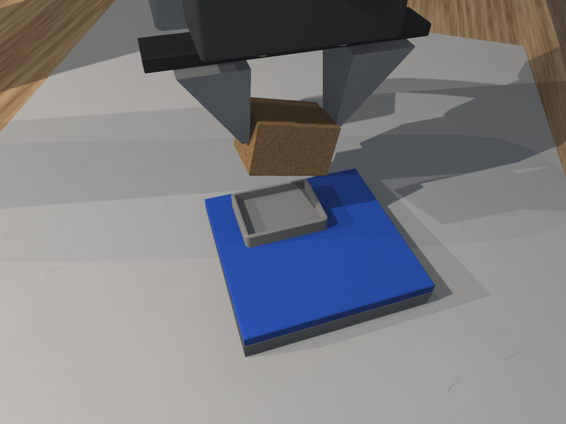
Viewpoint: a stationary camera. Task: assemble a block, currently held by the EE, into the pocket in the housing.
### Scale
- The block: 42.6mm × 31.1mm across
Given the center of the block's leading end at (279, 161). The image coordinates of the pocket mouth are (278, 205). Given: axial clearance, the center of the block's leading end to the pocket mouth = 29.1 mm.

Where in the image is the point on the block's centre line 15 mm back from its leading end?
(285, 135)
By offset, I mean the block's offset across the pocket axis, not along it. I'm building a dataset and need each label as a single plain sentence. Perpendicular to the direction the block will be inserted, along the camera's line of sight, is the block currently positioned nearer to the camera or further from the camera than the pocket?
It is positioned further from the camera.
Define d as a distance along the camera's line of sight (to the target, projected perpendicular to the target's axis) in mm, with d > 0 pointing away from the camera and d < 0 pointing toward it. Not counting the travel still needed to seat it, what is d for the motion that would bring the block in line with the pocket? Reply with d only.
-5
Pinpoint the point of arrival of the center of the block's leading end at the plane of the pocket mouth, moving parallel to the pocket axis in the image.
(278, 200)
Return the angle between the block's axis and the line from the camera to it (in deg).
63°
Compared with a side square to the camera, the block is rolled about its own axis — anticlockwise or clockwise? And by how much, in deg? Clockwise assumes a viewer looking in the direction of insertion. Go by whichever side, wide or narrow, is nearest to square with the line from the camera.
Anticlockwise, 25°
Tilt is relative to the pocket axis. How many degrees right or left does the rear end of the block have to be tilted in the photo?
11° left.
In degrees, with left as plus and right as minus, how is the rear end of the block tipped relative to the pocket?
-11°
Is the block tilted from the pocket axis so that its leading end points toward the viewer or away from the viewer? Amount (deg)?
Toward, 11°
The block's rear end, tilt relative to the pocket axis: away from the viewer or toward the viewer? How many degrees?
Away, 11°
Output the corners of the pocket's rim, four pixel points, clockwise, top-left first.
(234, 194), (304, 180), (324, 217), (248, 234)
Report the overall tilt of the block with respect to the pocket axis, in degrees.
15°
